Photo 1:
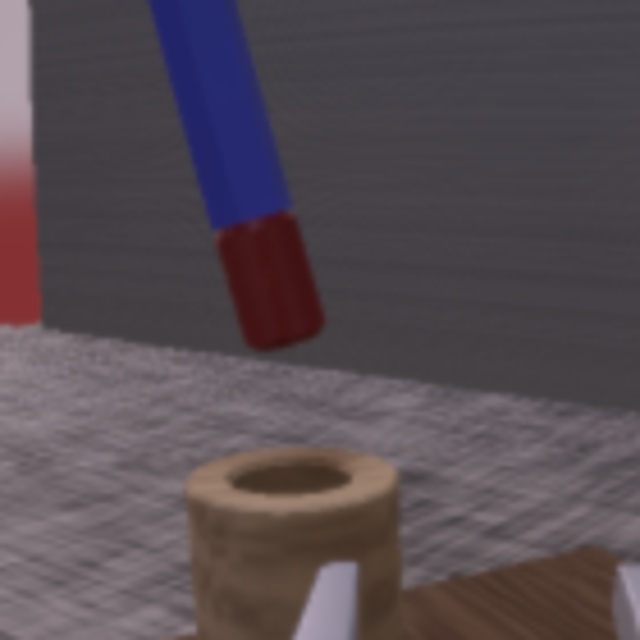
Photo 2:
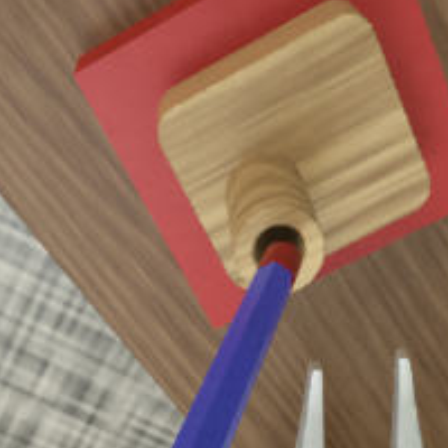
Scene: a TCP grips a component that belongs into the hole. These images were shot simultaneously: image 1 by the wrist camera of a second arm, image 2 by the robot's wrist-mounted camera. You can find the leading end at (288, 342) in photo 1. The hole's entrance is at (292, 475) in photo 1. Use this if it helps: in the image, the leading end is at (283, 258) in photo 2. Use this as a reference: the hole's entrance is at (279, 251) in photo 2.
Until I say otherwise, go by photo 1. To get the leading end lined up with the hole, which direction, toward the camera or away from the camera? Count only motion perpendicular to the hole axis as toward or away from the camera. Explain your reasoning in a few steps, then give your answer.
Photo 1: leading end at (288, 342), hole at (292, 475)
Photo 2: leading end at (283, 258), hole at (279, 251)
Let g be the gap along the axis, d the offset away from photo 1's camera, and s the offset to the right in photo 1
s ≈ 0.2 mm
In photo 1 it looks 12.9 mm out along the axis: 0.96 g + 0.29 d = 12.9
In photo 2 it looks 1.6 mm out along the axis: 0.36 g - 0.93 d + 0.06 s = 1.6
Solving: g = 12.5 mm, d = 3.1 mm
Answer: toward
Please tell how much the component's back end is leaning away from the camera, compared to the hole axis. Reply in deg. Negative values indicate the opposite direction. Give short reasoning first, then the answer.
If it were straight, the component would be seen about 80° from end-on
It's seen about 83° from end-on
Its back end leans 83 - 80 = 3° away from the camera, so its leading end points toward the camera
Answer: 3
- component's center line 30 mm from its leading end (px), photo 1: (204, 45)
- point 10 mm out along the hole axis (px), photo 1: (287, 374)
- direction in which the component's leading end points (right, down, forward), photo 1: [0.26, 0.95, 0.17]
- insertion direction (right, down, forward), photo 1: [0.02, 0.98, 0.20]
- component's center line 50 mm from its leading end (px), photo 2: (239, 360)
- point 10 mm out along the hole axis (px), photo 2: (284, 268)
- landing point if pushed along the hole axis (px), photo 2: (278, 238)
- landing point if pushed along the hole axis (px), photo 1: (293, 466)
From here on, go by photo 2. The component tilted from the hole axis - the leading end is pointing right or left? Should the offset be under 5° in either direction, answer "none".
right
